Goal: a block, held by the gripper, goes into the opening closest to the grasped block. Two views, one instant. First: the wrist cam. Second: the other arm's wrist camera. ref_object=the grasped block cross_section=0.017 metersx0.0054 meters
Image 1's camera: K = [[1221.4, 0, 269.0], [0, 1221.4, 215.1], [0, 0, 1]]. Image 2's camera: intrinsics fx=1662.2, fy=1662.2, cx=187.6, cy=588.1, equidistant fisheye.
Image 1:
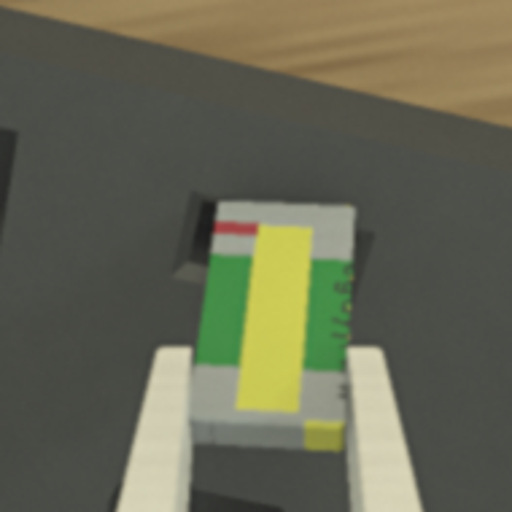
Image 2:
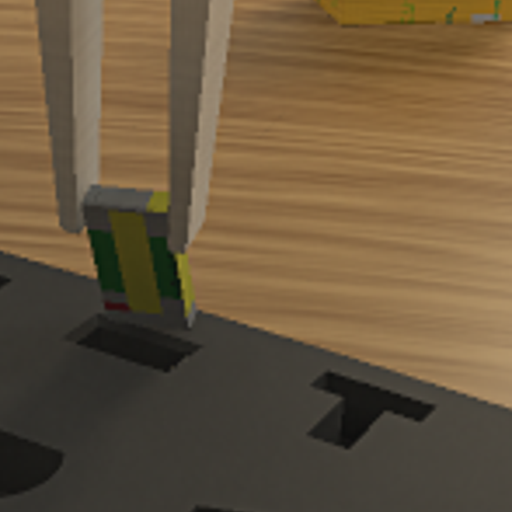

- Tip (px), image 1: (287, 216)
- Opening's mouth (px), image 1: (271, 255)
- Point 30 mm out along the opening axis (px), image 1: (264, 384)
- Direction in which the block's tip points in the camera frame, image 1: [0.08, -0.73, 0.68]
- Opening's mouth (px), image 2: (131, 342)
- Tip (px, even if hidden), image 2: (152, 317)
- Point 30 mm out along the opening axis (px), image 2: (134, 202)
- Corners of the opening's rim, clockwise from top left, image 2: (73, 337), (99, 318), (190, 346), (165, 367)
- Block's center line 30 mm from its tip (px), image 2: (130, 208)
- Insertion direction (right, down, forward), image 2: [-0.04, 0.79, 0.61]
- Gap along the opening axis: 2.4 mm
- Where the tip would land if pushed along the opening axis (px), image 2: (152, 327)
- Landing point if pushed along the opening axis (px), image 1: (287, 207)

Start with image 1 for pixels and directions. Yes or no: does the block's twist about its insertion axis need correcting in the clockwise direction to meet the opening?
Yes

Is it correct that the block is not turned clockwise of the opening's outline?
Yes

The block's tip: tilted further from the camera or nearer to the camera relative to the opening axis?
Nearer

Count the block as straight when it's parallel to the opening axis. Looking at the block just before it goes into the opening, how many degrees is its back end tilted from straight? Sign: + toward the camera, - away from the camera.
-21°

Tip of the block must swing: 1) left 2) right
1

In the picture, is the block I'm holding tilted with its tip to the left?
No

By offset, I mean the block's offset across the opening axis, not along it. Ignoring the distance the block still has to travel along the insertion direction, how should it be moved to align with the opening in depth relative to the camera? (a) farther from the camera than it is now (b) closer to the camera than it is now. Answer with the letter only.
a

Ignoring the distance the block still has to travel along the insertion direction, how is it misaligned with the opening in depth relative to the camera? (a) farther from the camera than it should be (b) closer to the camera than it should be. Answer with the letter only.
b
